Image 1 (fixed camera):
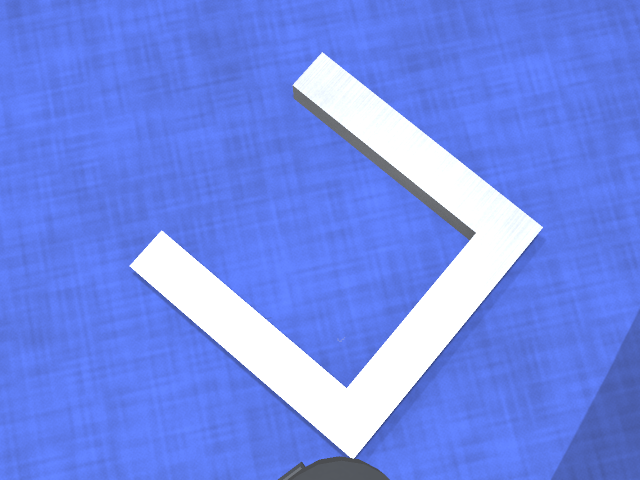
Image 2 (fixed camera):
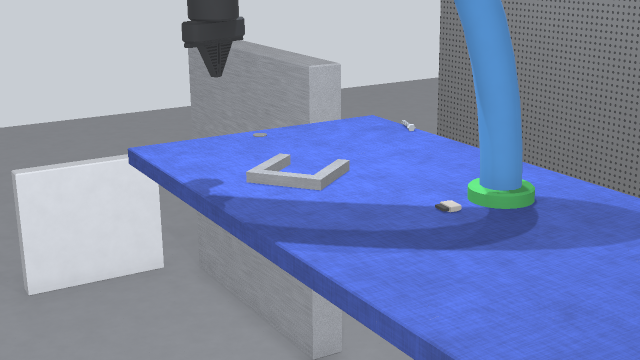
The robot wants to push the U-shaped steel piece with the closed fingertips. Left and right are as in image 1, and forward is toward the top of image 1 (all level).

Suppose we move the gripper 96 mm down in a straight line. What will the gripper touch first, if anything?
Nothing
